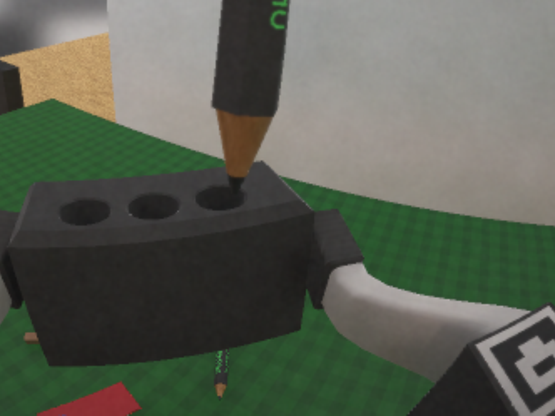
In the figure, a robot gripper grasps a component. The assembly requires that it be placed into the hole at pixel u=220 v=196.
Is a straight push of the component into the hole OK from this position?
Not yet. Swing the component's rear end 7° left and 3° to the near side, pivoting on its leading end. Move the component 2.1 mm left and 22.7 mm to the far side. Then slide it straight in.
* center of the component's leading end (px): (234, 193)
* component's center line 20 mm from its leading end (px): (253, 39)
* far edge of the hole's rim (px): (220, 185)
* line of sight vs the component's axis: 64°
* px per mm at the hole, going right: 5.2
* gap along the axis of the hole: 13.3 mm
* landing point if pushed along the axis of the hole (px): (234, 270)
